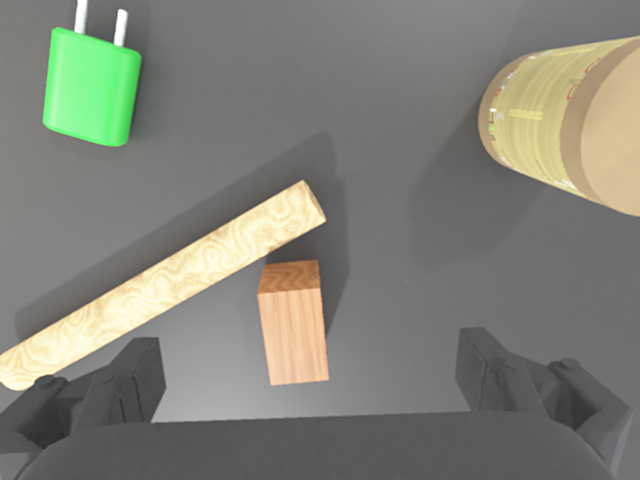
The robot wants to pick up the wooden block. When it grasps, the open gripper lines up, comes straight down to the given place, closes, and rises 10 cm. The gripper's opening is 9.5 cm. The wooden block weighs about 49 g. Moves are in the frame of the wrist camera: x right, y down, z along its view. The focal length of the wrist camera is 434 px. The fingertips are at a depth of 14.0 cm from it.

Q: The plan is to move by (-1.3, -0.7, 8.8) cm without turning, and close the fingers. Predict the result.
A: The fingers miss it, and close on air.

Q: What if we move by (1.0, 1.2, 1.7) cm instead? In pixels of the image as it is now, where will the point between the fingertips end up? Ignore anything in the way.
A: (339, 378)
